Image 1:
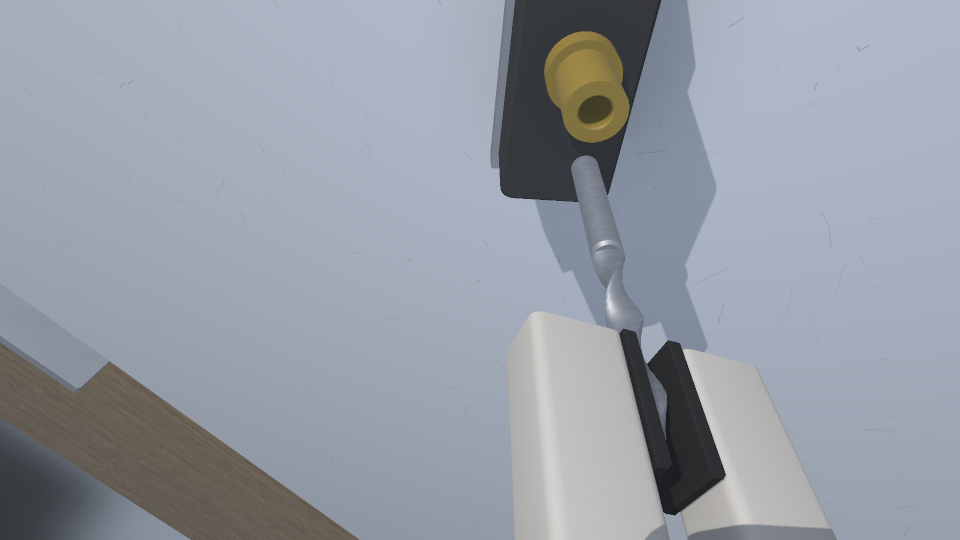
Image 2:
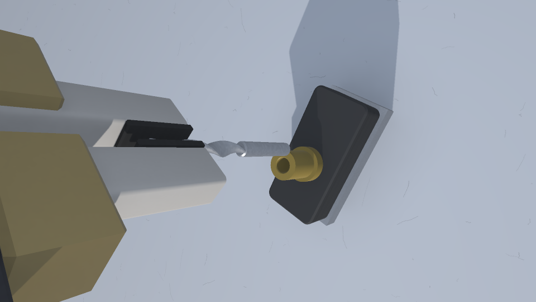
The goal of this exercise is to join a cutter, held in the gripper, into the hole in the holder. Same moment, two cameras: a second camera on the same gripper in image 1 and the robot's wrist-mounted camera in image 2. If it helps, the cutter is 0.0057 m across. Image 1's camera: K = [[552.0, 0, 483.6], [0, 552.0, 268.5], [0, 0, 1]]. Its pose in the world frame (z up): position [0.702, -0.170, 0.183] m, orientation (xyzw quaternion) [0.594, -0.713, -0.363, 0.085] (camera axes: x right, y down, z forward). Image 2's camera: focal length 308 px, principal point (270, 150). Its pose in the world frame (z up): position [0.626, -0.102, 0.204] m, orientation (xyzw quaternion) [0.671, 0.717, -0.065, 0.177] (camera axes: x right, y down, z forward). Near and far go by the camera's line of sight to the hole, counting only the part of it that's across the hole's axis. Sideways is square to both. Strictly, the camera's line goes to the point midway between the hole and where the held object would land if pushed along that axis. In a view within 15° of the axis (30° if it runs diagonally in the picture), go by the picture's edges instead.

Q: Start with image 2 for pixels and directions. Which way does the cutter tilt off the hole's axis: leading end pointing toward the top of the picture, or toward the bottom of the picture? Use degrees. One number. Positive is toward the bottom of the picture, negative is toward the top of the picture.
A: 0
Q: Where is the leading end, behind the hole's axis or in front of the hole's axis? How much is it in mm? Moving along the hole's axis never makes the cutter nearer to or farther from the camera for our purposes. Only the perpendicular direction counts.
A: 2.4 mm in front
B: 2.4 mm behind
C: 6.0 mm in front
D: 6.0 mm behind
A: C
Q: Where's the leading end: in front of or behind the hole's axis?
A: in front
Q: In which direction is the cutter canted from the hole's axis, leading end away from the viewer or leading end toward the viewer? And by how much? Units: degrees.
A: 0°
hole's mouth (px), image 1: (596, 112)
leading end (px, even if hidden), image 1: (584, 166)
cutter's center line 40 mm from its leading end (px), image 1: (618, 296)
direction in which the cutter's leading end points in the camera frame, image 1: [0.00, -0.67, 0.75]
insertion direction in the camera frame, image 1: [-0.01, -0.67, 0.74]
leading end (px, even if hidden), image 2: (285, 149)
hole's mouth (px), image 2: (282, 165)
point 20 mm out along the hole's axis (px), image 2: (255, 166)
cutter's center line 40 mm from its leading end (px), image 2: (218, 148)
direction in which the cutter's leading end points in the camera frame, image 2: [0.59, 0.00, 0.80]
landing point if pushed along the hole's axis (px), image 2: (293, 149)
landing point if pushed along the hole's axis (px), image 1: (580, 150)
